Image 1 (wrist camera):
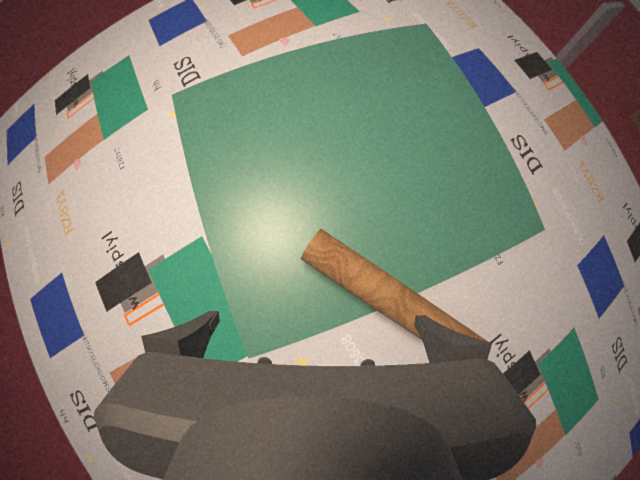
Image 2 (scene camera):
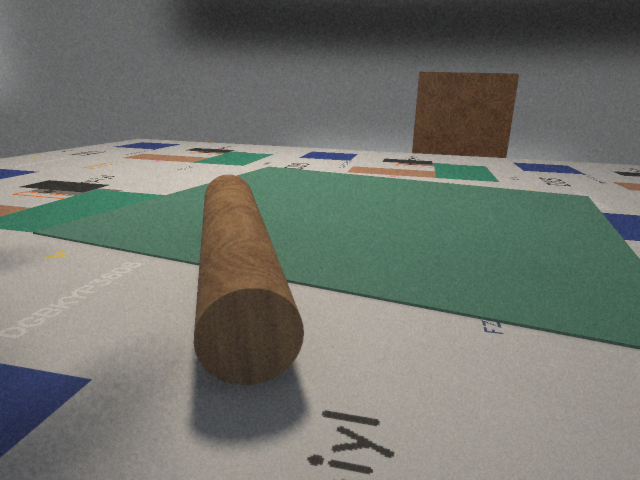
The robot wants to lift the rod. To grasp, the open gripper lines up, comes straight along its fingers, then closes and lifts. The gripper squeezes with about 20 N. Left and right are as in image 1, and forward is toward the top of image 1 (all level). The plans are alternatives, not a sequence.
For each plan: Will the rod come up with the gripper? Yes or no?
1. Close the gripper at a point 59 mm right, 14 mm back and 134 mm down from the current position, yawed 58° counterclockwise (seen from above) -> Yes
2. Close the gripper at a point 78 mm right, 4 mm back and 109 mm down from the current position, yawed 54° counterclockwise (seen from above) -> No
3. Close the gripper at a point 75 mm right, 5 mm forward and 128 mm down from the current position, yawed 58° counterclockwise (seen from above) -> Yes
